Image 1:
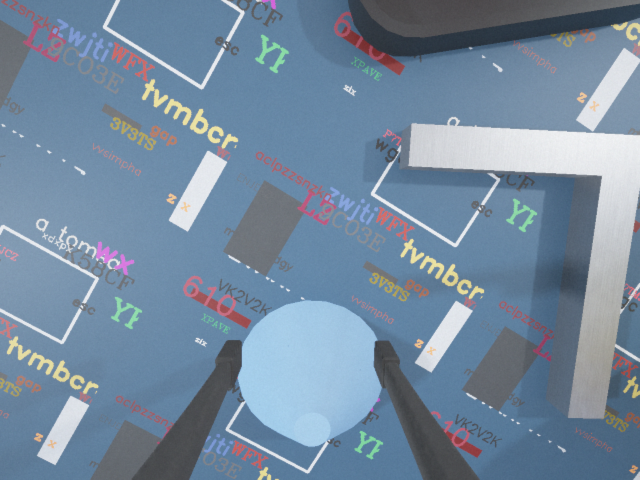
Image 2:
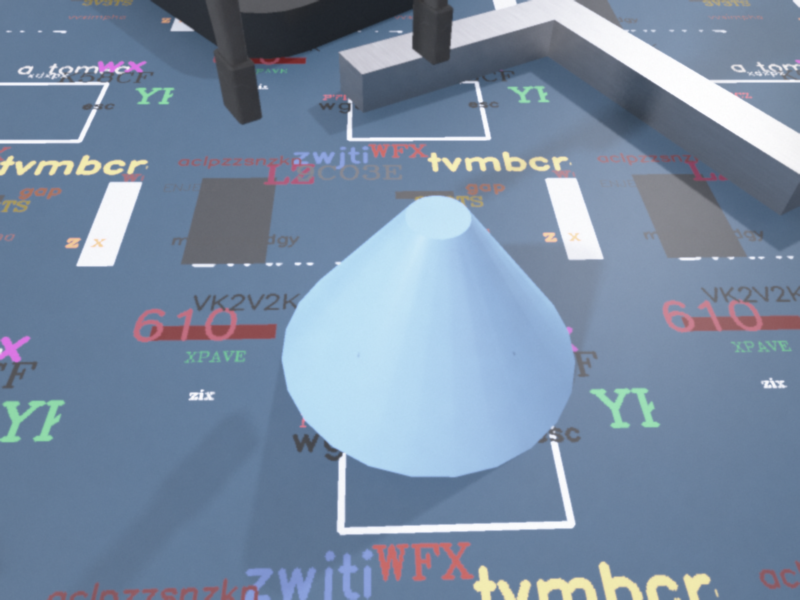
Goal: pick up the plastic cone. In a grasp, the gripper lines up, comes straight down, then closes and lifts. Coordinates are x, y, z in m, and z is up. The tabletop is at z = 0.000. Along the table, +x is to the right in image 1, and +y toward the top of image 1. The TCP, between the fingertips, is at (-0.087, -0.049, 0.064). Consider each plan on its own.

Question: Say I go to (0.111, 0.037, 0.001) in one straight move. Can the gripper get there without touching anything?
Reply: No.

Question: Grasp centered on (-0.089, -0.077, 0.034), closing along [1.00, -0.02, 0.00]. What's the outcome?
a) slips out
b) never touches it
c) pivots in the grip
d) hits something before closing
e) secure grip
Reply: a
